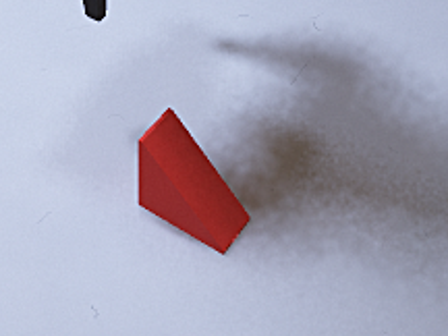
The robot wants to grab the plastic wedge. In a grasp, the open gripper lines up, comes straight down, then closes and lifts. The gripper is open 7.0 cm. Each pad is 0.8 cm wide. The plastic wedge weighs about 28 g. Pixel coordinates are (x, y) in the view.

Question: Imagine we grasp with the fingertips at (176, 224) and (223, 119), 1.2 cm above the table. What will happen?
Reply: It's held firmly, and lifts cleanly.
